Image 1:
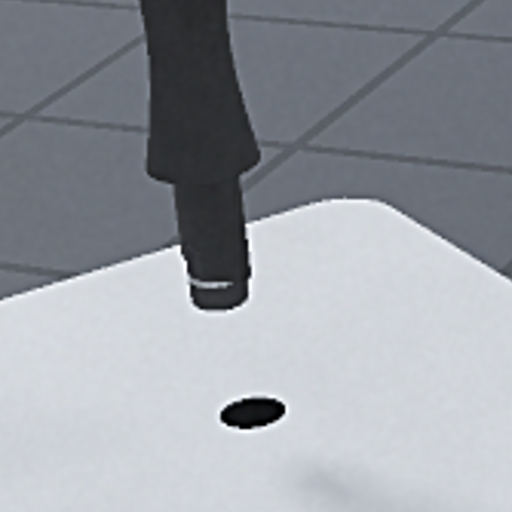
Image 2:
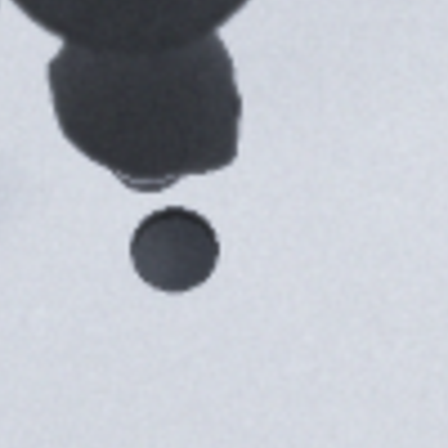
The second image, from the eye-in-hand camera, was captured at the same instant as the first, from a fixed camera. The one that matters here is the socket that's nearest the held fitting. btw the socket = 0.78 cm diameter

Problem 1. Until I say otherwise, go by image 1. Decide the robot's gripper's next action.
Move the held fitting 2.2 mm right and 4.1 mm away from the camera. Then slide it straight in.
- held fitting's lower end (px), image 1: [220, 299]
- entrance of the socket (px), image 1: [252, 412]
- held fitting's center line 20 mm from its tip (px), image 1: [201, 148]
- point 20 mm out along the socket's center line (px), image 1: [235, 269]
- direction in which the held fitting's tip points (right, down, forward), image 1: [0.10, 0.93, 0.36]
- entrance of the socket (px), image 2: [174, 249]
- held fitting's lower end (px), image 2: [149, 153]
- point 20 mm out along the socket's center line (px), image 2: [172, 195]
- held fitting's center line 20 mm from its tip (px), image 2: [143, 79]
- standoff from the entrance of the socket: 18.1 mm
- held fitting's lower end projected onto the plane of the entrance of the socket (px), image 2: [153, 206]
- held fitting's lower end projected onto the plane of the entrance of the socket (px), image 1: [236, 430]
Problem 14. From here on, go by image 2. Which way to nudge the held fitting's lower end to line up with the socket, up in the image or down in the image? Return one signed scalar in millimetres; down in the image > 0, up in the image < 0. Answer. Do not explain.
4.2
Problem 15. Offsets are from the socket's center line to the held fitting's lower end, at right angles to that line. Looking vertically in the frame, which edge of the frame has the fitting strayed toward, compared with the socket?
The top edge
